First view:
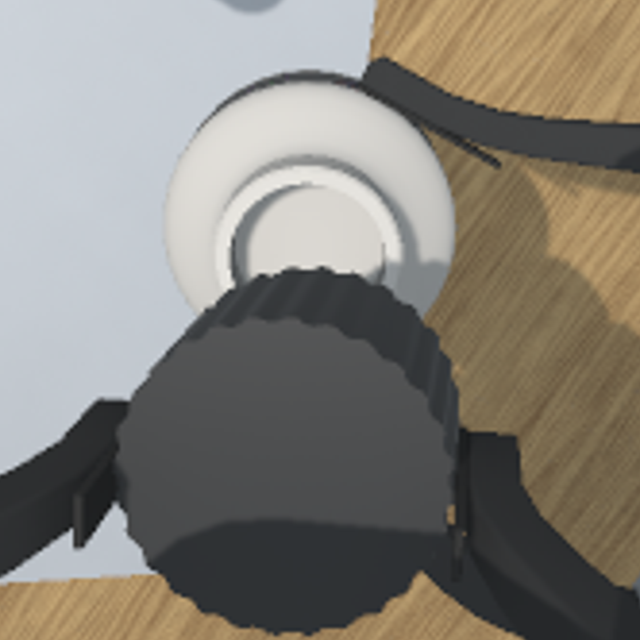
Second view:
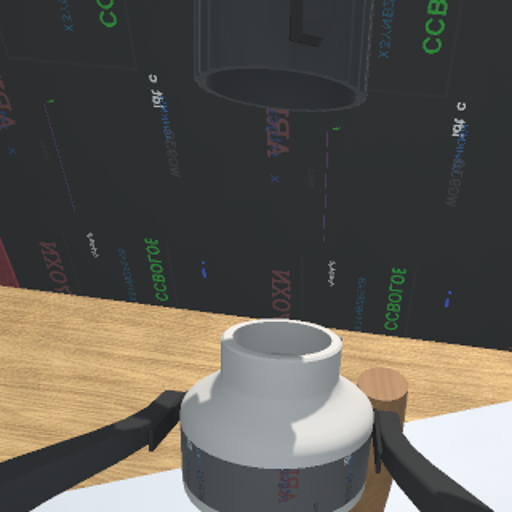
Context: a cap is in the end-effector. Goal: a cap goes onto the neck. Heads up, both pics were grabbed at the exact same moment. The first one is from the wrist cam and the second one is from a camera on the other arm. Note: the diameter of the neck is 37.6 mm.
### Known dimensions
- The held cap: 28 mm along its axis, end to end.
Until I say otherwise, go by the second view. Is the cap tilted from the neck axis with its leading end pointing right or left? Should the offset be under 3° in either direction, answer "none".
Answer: none
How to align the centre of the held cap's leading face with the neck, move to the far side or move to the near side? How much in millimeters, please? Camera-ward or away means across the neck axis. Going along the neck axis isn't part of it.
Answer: Far side, 4 mm
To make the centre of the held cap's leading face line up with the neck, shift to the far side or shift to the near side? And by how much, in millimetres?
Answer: Far side, 4 mm
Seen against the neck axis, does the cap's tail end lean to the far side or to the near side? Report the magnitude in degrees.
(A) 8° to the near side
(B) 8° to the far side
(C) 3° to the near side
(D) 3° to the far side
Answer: B
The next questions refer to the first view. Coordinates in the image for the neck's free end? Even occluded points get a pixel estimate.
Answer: (308, 260)
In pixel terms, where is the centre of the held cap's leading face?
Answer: (314, 408)
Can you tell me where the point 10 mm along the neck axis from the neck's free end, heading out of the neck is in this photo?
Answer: (307, 274)
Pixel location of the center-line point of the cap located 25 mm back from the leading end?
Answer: (286, 474)
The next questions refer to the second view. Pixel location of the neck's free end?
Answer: (282, 337)
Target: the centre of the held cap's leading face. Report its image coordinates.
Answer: (282, 92)
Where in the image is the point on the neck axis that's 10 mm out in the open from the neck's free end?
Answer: (284, 306)
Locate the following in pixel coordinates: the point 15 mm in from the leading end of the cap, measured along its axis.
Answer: (284, 24)
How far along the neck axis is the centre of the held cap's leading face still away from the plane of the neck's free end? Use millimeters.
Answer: 67 mm
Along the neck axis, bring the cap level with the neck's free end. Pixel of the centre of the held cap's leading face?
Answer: (272, 340)
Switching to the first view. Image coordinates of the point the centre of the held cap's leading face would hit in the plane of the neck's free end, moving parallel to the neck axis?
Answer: (320, 281)
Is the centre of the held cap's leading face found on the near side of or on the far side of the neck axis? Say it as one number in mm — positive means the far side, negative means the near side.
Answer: 4
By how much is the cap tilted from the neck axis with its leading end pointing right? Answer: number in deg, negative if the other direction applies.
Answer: 7
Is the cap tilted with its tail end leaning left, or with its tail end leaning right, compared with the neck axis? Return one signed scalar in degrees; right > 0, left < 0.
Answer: -7
